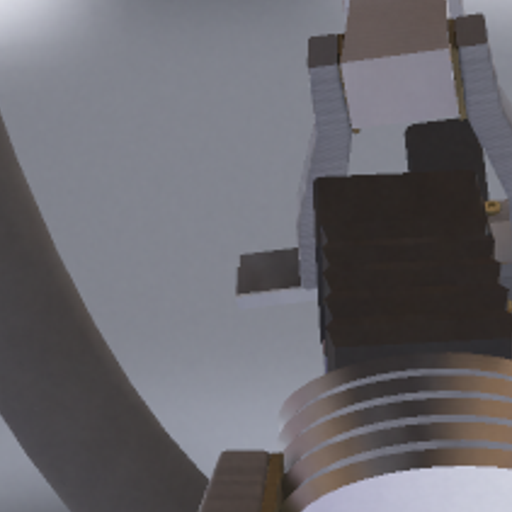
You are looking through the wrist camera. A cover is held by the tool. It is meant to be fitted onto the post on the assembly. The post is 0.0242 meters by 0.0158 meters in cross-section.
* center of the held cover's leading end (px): (395, 223)
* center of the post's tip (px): (399, 89)
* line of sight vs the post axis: 21 deg
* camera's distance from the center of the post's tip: 29.8 cm
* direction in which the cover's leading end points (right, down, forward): [-0.08, -0.53, 0.85]
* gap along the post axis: 67.4 mm
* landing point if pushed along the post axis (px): (399, 89)
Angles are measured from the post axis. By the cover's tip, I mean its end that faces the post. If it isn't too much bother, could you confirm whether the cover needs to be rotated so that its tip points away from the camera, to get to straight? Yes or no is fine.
Yes
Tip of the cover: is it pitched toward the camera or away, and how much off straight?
Toward, 2°
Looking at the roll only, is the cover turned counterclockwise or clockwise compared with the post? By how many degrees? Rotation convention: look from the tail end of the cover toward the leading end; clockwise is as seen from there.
clockwise, 7 deg
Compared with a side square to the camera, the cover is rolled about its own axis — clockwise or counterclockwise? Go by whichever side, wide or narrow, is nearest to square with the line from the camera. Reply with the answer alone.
clockwise
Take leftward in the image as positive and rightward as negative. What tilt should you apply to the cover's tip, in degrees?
-5°
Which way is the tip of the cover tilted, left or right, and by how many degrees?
Left, 5 degrees
